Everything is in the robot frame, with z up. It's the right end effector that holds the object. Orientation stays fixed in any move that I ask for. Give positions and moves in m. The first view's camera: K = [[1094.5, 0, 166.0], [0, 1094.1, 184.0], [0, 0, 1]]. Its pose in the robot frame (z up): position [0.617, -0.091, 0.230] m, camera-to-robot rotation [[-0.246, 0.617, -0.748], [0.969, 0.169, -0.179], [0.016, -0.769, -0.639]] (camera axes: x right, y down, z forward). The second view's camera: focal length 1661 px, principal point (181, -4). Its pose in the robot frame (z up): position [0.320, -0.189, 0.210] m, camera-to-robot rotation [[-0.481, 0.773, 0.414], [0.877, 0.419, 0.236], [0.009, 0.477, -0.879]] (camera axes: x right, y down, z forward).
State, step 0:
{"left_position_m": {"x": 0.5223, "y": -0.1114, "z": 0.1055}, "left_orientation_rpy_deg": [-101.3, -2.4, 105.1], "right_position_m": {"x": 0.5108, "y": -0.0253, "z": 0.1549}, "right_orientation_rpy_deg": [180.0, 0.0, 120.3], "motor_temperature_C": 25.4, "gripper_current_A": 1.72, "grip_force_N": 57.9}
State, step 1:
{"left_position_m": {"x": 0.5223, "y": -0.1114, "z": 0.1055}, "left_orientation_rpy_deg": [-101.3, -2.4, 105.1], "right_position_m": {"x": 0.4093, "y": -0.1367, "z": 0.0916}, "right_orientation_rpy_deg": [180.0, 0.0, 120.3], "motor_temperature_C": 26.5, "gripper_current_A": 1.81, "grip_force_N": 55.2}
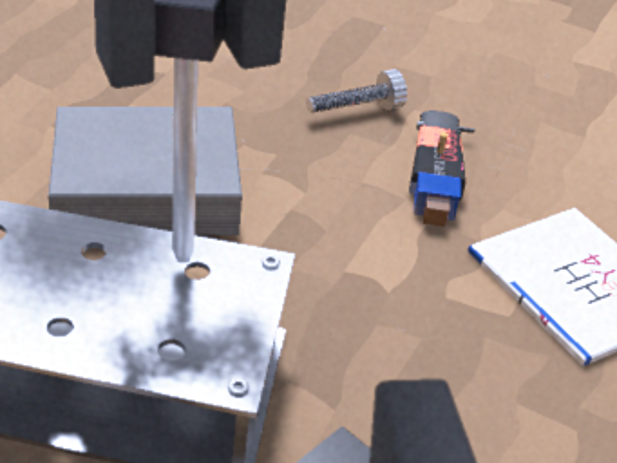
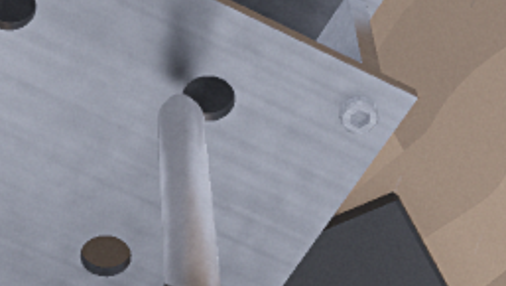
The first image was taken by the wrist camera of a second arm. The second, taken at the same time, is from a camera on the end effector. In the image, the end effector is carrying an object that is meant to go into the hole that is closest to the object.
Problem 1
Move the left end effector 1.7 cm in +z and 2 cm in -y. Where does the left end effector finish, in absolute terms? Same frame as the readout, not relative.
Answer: {"x": 0.5223, "y": -0.1314, "z": 0.1225}
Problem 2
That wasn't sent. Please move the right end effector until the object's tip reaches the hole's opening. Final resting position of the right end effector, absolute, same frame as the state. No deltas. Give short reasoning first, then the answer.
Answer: Now at {"x": 0.4093, "y": -0.1367, "z": 0.0916}
Move by {"x": -0.0007, "y": 0.0038, "z": -0.0038}
x: 0.4093 - 0.0007 = 0.4086
y: -0.1367 + 0.0038 = -0.1329
z: 0.0916 - 0.0038 = 0.0878
Final answer: {"x": 0.4086, "y": -0.1329, "z": 0.0878}
